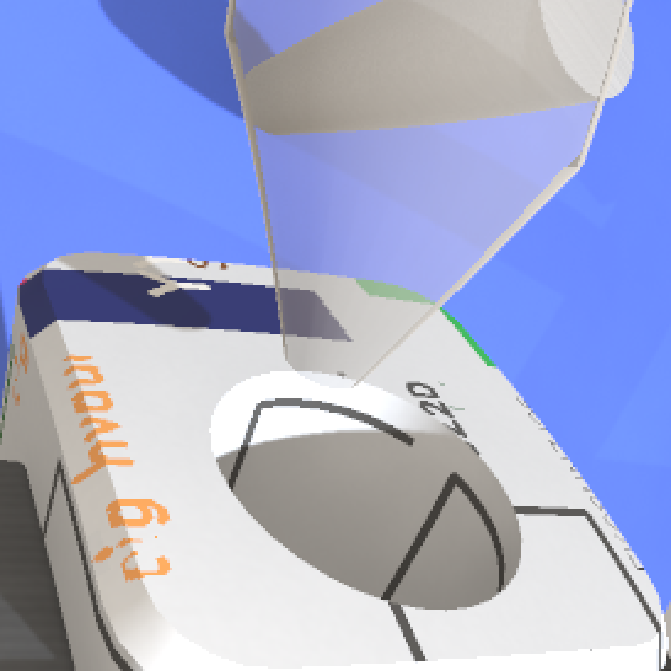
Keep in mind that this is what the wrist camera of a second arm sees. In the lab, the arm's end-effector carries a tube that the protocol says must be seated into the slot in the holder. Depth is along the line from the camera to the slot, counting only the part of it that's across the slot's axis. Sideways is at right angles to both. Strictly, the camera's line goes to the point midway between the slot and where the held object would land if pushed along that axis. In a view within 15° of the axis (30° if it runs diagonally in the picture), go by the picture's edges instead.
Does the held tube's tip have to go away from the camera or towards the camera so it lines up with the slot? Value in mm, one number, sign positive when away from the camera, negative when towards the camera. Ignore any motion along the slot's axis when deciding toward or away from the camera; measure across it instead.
-3.6
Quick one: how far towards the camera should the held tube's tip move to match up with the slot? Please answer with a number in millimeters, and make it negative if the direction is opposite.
3.6
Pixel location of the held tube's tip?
x=322, y=364
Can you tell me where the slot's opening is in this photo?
x=373, y=474
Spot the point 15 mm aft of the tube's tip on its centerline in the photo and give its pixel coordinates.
x=383, y=175
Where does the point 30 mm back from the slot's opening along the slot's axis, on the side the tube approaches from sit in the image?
x=527, y=70
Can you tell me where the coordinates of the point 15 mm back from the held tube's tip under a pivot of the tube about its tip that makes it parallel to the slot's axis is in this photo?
x=384, y=176
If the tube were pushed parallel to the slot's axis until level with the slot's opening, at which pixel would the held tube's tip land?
x=304, y=412
